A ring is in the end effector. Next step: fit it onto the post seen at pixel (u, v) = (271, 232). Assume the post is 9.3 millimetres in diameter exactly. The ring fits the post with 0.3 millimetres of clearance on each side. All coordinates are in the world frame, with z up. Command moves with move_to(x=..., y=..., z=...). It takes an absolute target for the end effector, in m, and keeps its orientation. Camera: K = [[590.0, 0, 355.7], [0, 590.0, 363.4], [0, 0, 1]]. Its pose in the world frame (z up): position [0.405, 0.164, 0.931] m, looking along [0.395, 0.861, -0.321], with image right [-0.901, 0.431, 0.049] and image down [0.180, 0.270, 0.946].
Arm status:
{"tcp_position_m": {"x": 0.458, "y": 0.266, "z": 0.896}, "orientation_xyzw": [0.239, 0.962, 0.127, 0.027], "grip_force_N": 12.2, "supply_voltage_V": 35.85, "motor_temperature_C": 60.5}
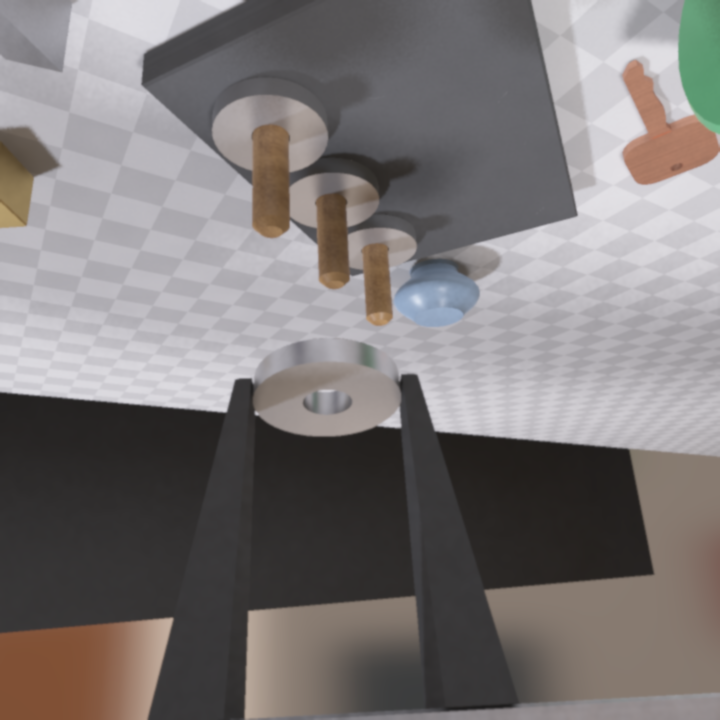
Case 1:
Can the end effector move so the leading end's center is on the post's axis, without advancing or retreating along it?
move_to(x=0.474, y=0.270, z=0.896)
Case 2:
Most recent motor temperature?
60.5 C
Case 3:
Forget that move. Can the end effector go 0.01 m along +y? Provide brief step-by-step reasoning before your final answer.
Now at {"x": 0.458, "y": 0.266, "z": 0.896}
Move by {"x": 0.000, "y": 0.010, "z": 0.000}
x: 0.458 + 0.000 = 0.458
y: 0.266 + 0.010 = 0.276
z: 0.896 + 0.000 = 0.896
Answer: move_to(x=0.458, y=0.276, z=0.896)
